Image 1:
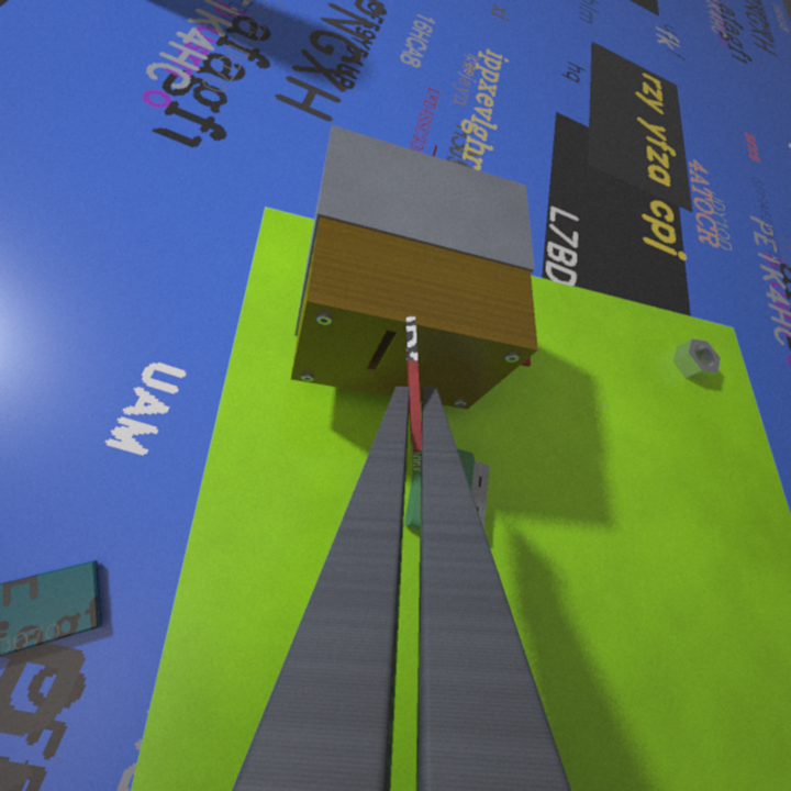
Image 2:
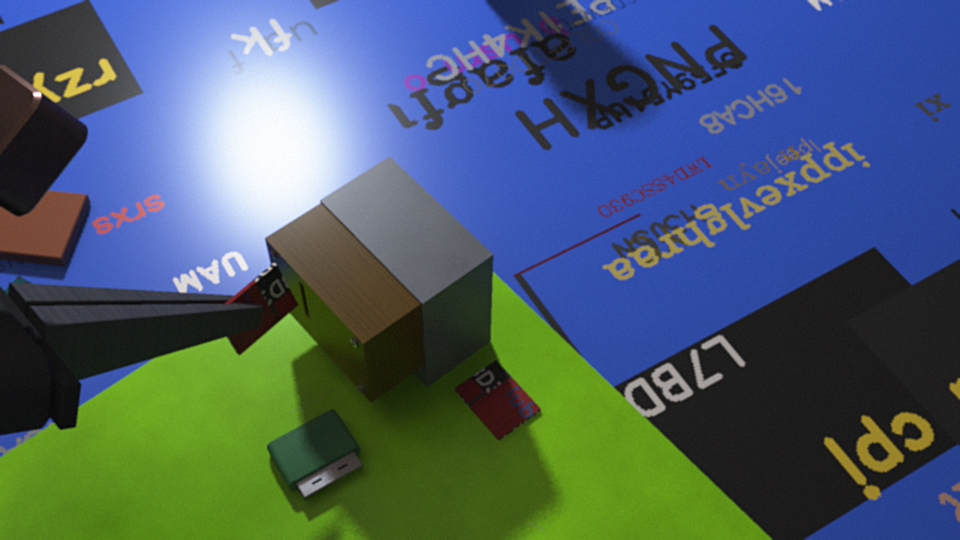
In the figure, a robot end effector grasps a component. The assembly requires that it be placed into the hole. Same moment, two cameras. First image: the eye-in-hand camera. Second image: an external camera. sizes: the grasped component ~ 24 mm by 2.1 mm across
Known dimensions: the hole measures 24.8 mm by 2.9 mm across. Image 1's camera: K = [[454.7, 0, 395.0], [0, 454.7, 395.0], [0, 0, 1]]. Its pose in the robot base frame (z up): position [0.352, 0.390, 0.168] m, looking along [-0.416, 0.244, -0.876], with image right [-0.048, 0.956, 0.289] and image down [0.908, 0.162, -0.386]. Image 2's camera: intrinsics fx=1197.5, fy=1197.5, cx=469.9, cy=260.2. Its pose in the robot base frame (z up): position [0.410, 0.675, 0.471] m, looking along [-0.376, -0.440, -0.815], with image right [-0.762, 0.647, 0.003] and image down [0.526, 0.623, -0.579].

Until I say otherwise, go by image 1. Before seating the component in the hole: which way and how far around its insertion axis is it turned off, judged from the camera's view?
counterclockwise 18°

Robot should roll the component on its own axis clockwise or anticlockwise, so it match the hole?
clockwise

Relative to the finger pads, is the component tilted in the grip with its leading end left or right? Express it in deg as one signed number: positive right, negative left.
-5

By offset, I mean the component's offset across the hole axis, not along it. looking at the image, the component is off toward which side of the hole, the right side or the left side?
the right side

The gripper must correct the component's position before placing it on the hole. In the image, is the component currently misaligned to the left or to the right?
To the right

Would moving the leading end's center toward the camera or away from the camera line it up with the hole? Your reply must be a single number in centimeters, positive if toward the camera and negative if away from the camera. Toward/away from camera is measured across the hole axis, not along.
-2.07

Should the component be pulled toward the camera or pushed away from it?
pushed

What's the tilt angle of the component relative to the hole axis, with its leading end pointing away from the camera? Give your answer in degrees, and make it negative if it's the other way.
-5

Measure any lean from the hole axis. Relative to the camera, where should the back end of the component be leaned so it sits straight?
Toward the camera
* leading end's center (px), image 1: (410, 339)
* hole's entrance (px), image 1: (380, 352)
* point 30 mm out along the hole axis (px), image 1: (374, 445)
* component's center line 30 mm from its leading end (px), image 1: (416, 454)
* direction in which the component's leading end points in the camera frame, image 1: [-0.03, -0.94, 0.33]
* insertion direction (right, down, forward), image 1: [0.05, -0.91, 0.42]
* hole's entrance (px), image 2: (304, 300)
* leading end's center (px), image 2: (286, 284)
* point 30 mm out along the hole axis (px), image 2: (245, 339)
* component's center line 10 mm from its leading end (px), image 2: (268, 299)
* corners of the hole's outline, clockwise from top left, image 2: (299, 281), (303, 285), (309, 318), (305, 313)
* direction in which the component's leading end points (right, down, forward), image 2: [0.69, -0.62, 0.37]
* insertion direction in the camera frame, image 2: [0.76, -0.53, 0.38]
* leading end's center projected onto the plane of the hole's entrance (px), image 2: (301, 274)
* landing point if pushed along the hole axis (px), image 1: (411, 315)

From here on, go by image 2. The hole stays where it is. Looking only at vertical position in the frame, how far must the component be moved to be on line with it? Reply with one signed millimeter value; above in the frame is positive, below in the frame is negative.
-9.6 mm

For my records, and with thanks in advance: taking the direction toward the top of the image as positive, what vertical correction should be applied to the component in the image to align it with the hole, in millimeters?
-9.6 mm
